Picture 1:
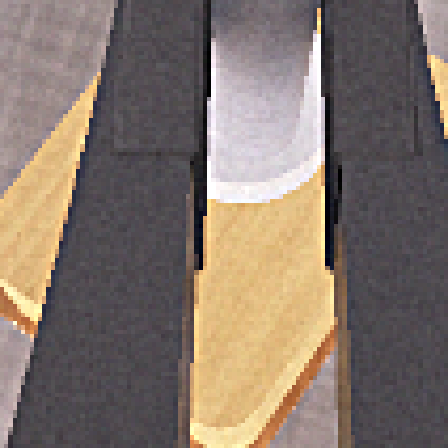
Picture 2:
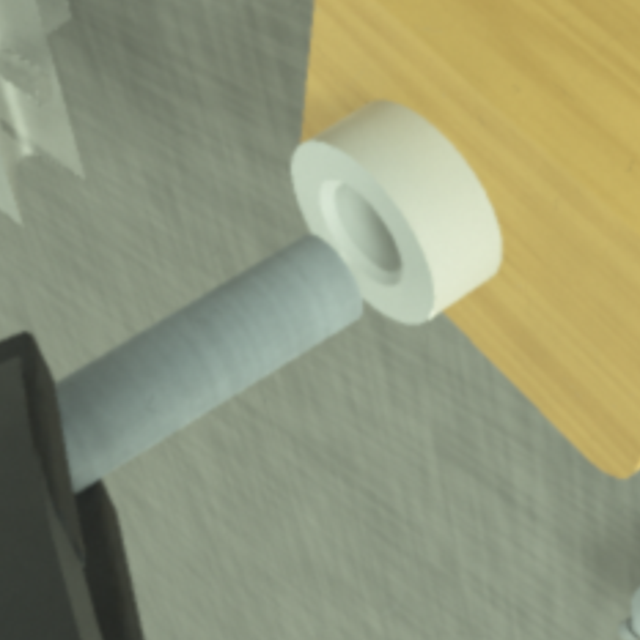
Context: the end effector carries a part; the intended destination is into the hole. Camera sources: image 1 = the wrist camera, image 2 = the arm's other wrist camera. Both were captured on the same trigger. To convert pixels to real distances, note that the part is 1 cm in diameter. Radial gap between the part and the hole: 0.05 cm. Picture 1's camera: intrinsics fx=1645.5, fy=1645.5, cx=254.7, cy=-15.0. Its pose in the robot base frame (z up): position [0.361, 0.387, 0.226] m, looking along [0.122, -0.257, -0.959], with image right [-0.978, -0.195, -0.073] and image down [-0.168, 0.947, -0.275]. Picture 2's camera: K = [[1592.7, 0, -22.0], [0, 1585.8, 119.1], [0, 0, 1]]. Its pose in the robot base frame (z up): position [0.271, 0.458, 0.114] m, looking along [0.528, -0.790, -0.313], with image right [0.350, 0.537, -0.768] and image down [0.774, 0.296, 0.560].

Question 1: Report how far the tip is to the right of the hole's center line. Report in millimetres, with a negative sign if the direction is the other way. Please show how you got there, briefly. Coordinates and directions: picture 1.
Tip at [253, 119], hole at [243, 90]
Gap along the axis ≈ 7.9 mm
Pushed straight in, it lands at [254, 139]
Its miss has a component of 9.6 px to the right
Scale that way ≈ 8.57 px/mm
Offset = 9.6 / 8.57 = 1.1 mm
Final answer: 1.1

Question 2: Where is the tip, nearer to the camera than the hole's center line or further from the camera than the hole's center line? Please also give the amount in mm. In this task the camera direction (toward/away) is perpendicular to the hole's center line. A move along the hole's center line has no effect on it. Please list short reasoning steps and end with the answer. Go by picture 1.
Picture 1: tip at [253, 119], hole at [243, 90]
Picture 2: tip at [330, 276], hole at [360, 233]
Let g be the gap along the axis, d the offset away from picture 1's camera, and s the offset to the right in picture 1
s ≈ 1.1 mm
In picture 1 it looks -3.3 mm out along the axis: 0.31 g + 0.95 d - 0.01 s = -3.3
In picture 2 it looks 4.9 mm out along the axis: 0.92 g + 0.35 d - 0.2 s = 4.9
Solving: g = 7.9 mm, d = -6.0 mm
Final answer: nearer, 6.0 mm

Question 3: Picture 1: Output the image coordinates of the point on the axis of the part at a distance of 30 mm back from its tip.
[263, 26]

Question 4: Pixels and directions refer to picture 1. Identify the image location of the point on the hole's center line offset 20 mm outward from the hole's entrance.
[241, 32]

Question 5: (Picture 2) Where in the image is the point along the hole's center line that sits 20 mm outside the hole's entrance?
[209, 330]

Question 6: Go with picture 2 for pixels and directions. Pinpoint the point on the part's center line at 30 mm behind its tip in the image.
[84, 425]

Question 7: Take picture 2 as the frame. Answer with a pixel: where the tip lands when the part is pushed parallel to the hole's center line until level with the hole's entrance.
[390, 237]

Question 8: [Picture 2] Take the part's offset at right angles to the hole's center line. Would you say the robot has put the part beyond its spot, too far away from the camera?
No

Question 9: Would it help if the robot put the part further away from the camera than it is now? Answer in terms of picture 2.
Yes
